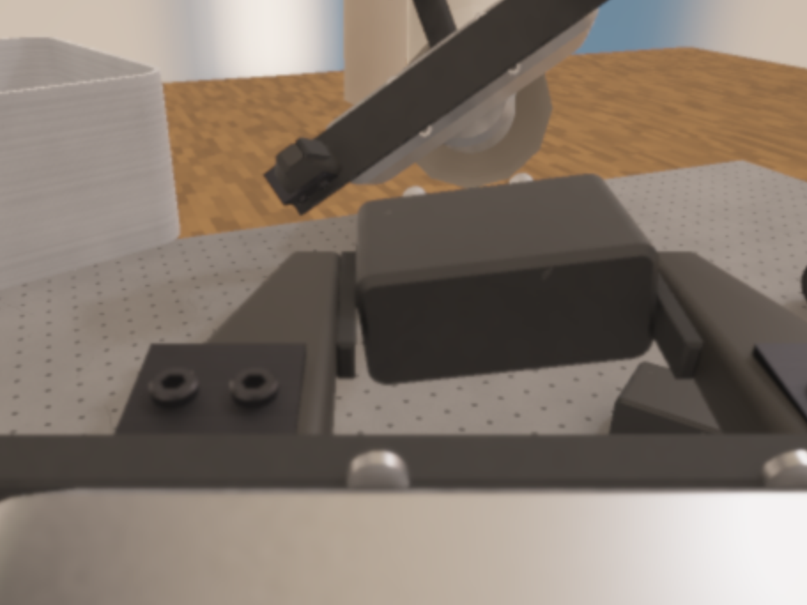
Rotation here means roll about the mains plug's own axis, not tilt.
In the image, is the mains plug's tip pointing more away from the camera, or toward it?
Away
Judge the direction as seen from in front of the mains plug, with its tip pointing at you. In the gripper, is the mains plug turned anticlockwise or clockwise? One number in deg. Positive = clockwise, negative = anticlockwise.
+7.6
